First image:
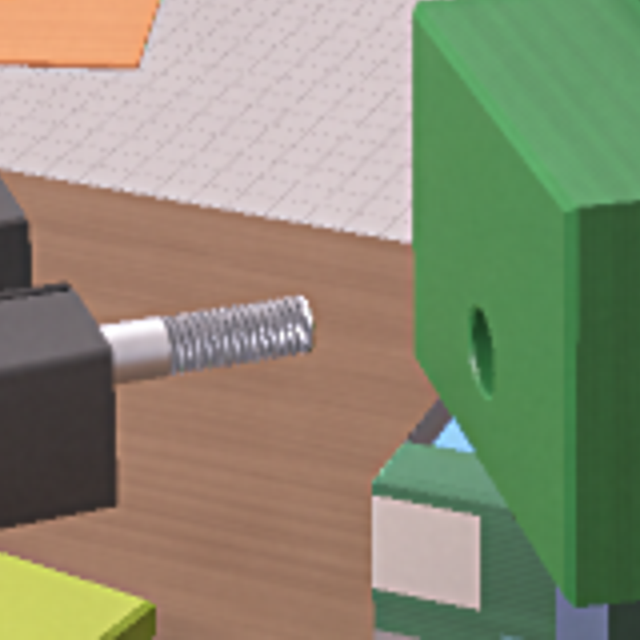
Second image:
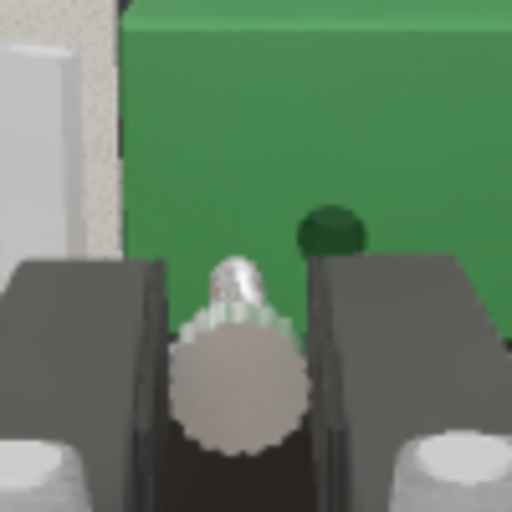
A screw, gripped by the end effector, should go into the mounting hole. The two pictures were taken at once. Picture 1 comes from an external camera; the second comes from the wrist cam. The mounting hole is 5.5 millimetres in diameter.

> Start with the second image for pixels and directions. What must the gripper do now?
Tilt the screw's rear end 5° left, pivoting on its tip. Move the screw 7 mm right and 1 mm closer to the camera. Then guide it straight in.
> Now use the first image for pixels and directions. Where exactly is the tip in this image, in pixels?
(305, 324)
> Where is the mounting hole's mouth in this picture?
(481, 352)
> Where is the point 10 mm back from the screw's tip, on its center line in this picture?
(160, 347)
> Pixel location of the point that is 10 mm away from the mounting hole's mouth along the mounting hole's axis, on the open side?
(331, 368)
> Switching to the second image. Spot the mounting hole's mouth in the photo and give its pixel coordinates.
(331, 240)
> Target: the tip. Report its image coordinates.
(236, 282)
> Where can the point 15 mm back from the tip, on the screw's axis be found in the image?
(237, 356)
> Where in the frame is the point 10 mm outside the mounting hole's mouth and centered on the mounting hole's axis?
(327, 281)
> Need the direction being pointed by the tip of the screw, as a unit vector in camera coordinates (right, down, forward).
[-0.02, -0.25, 0.97]
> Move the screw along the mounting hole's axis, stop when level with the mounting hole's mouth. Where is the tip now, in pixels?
(245, 241)
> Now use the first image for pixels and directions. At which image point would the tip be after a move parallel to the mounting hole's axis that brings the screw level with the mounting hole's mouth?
(451, 308)
